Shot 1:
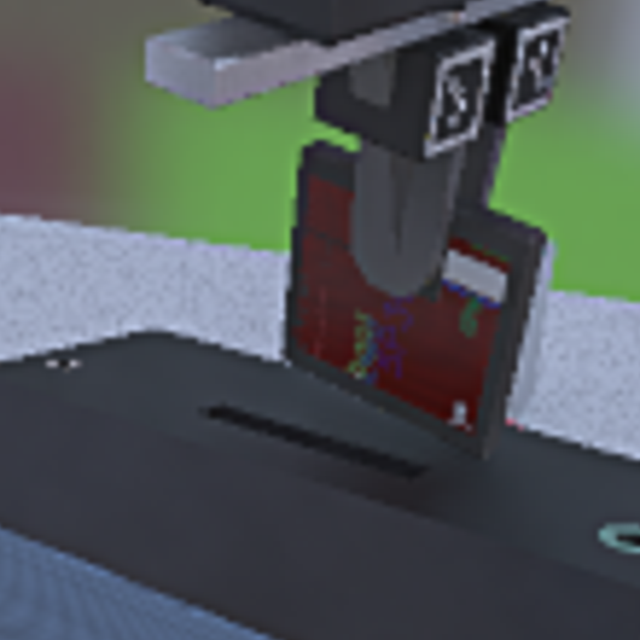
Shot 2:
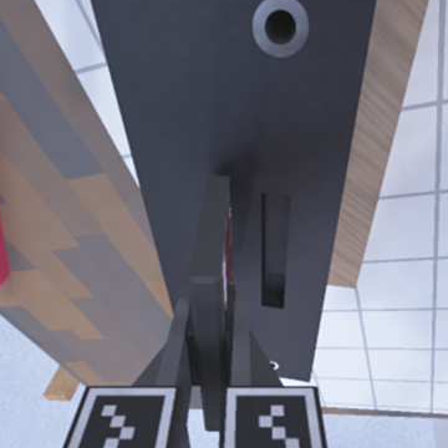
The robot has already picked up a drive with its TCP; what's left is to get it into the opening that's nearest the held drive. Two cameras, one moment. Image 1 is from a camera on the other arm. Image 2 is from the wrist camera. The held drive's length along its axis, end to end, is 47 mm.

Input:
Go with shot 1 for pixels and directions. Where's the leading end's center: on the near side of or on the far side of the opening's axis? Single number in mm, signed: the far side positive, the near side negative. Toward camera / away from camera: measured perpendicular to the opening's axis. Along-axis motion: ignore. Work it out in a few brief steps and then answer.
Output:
Shot 1: leading end at (385, 404), opening at (309, 439)
Shot 2: leading end at (222, 250), opening at (273, 258)
Let g be the gap along the axis, d the offset away from shot 1's camera, and s the offset to the right in shot 1
s ≈ 14.5 mm
In shot 1 it looks 8.2 mm out along the axis: 0.95 g + 0.32 d - 0.01 s = 8.2
In shot 2 it looks -16.3 mm across the axis (right is positive): -0.76 d - 0.65 s = -16.3
Solving: g = 5.7 mm, d = 9.0 mm
=> 9.0

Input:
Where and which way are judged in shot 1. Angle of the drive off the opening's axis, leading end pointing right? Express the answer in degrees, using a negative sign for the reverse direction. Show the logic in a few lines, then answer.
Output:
Leading end at (385, 404)
20 mm back along its center line: (399, 316)
If it were straight, that would be at (394, 306)
The difference has a component of 4.7 px right
At about 5.14 px/mm, that's 4.7 / 5.14 = 0.9 mm
Its rear end leans asin(0.9 / 20) = 3° that way, so its leading end points left
=> -3

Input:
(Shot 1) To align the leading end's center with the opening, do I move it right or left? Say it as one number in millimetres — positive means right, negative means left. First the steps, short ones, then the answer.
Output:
Leading end at (385, 404), opening at (309, 439)
Gap along the axis ≈ 5.8 mm
Pushed straight in, it lands at (382, 431)
Its miss has a component of 71.9 px right
Scale that way ≈ 4.97 px/mm
Offset = 71.9 / 4.97 = 14.5 mm
=> -14.5

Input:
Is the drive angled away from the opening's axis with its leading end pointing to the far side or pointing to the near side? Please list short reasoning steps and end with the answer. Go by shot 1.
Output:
If it were straight, the drive would be seen about 73° from end-on
It's seen about 58° from end-on
Its rear end leans 73 - 58 = 15° to the near side, so its leading end points to the far side
=> Far side
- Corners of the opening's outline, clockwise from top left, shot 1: (195, 412), (221, 404), (434, 469), (410, 479)
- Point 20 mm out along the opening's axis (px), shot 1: (317, 340)
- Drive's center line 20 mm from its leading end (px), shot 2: (218, 291)
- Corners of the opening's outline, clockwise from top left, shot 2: (261, 192), (290, 195), (283, 309), (261, 305)
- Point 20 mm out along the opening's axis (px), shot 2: (263, 306)
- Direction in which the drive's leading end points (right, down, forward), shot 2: [0.00, -0.59, 0.81]
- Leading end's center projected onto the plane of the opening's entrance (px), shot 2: (226, 237)
